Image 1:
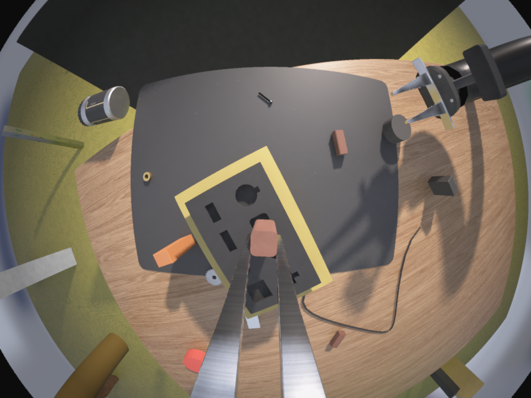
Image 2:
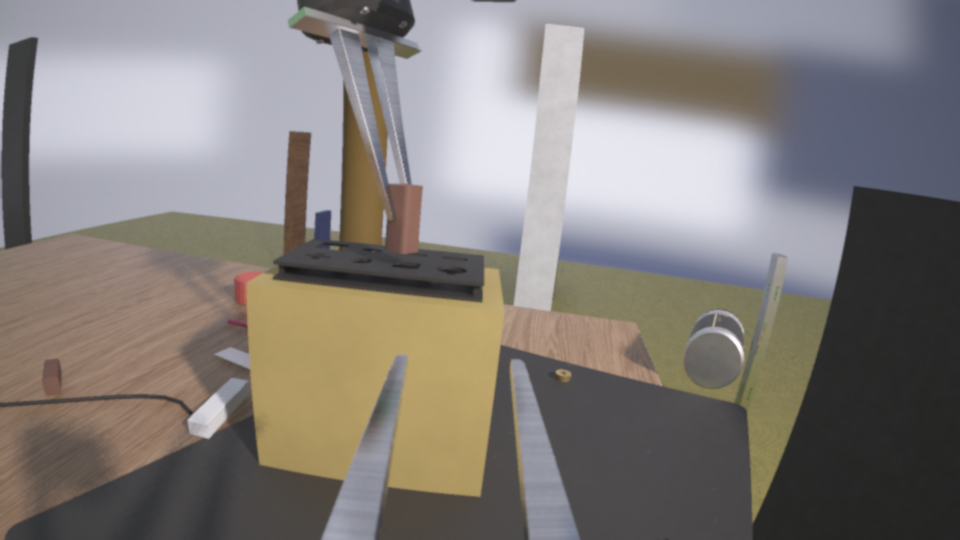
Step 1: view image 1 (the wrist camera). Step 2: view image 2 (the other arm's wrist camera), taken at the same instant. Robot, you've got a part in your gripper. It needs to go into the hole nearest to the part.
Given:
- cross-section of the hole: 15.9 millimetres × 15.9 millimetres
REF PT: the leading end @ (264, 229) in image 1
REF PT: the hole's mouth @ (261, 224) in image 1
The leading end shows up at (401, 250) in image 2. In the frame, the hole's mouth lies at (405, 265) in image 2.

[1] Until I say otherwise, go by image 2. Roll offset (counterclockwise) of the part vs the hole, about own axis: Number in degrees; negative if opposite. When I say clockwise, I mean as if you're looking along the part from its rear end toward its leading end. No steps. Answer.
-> -29.9

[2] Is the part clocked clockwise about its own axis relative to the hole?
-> yes

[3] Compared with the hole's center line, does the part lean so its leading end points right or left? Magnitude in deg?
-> right, 0.5°

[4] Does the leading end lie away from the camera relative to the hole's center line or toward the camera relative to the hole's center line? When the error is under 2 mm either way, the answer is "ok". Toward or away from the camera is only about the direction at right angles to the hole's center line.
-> ok
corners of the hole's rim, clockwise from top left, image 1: (247, 220), (265, 211), (274, 229), (257, 237)
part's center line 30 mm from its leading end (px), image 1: (264, 240)
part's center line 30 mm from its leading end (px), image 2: (405, 197)
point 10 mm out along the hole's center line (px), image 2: (407, 247)
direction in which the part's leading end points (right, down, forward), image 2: [-0.09, 0.97, 0.22]
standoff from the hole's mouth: 8 mm
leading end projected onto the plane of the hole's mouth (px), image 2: (400, 265)
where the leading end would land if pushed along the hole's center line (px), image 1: (264, 227)

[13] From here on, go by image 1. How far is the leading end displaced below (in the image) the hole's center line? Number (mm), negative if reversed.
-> 2

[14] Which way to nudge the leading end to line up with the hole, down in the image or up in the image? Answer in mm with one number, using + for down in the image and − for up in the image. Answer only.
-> -2

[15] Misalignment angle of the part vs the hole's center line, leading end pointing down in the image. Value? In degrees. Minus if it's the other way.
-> -0.8
